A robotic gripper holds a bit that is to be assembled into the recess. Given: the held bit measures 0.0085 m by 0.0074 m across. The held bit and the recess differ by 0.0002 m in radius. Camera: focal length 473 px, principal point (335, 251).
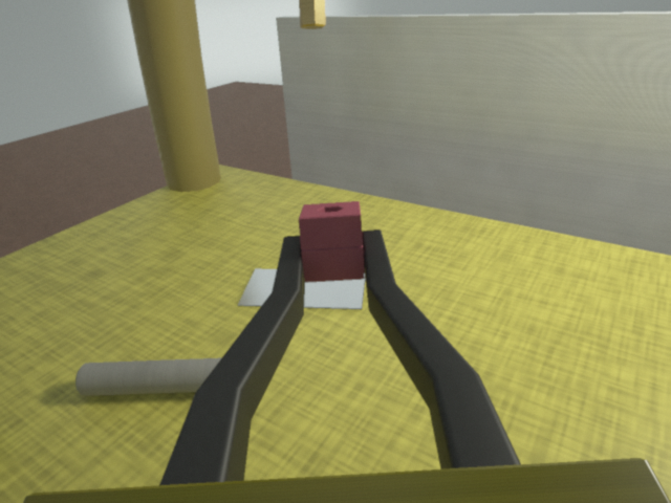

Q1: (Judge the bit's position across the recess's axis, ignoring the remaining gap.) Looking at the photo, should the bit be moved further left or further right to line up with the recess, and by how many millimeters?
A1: Further right, 1 mm
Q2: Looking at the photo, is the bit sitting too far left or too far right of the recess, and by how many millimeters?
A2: Too far left, 1 mm
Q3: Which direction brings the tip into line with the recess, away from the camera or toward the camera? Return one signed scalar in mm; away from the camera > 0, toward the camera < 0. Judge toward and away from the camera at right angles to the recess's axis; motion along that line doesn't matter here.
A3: 0
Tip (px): (312, 27)
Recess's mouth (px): (330, 209)
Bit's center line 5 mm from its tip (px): (312, 10)
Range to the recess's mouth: 16.9 cm
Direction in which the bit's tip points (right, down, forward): [0.04, 0.96, 0.29]
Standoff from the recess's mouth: 59 mm
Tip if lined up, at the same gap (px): (316, 27)
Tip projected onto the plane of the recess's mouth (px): (327, 209)
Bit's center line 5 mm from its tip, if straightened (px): (311, 10)
